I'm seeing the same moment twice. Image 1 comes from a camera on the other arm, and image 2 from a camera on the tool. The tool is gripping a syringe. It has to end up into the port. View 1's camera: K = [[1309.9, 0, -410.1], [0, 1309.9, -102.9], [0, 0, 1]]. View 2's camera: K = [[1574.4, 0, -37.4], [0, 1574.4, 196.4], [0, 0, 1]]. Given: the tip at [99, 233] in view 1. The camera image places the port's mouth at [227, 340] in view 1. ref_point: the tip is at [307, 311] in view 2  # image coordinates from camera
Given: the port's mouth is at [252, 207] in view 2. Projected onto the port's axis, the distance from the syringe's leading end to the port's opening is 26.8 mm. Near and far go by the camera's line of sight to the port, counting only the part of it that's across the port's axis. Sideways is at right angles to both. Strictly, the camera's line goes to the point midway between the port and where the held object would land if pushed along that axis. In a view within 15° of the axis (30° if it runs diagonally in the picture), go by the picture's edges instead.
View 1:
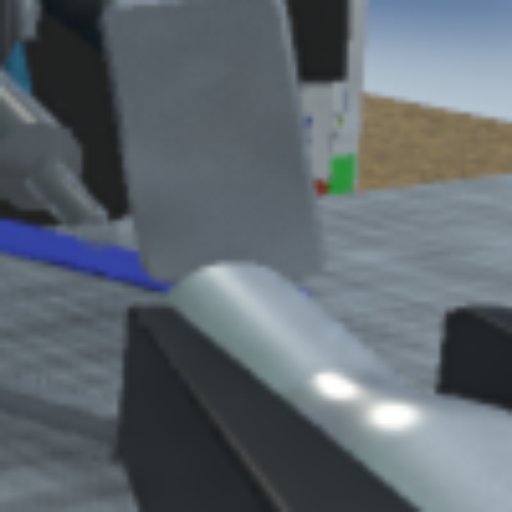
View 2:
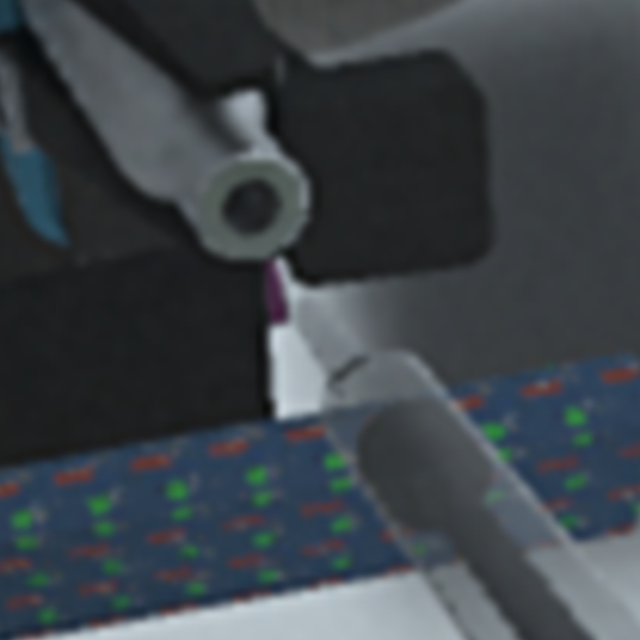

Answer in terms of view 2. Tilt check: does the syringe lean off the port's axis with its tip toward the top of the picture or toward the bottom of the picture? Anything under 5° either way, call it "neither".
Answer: neither
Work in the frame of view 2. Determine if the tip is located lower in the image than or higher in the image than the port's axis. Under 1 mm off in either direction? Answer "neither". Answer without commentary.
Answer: neither
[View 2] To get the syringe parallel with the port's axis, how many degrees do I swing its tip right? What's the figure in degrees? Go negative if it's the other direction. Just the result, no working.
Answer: 0
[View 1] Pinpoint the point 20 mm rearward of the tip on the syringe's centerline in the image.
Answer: [34, 163]
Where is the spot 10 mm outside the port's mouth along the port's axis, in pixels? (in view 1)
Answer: [174, 285]
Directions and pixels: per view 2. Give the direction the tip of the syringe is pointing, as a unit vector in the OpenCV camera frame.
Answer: [-0.13, -0.37, 0.92]
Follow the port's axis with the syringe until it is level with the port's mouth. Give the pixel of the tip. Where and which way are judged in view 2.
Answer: [232, 213]
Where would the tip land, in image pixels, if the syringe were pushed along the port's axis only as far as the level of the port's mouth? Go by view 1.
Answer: [223, 367]
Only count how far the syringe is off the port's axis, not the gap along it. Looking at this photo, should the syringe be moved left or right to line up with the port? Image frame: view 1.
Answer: It should be moved right.
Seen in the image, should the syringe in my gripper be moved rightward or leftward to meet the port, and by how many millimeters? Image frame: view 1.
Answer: Rightward, 1.8 mm
